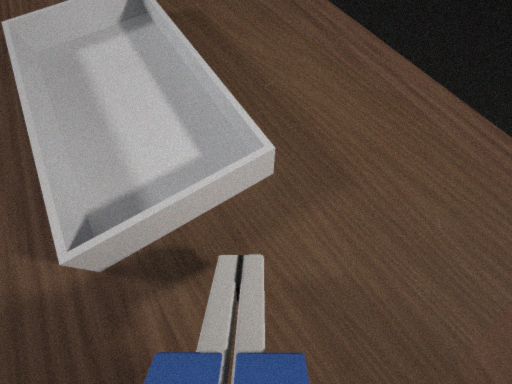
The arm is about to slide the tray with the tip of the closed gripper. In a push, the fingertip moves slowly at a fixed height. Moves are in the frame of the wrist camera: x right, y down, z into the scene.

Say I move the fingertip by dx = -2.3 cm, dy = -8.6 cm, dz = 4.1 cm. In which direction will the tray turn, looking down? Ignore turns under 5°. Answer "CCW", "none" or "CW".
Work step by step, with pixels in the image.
The push goes from [241, 264] to [210, 108].
In the image, it goes mostly up.
The center of mass is at [127, 96]. Projected to the push's height, it's at [118, 82].
The push's line passes right of the center of mass.
Pushing up, right of the center of mass, turns it counterclockwise.
Answer: CCW
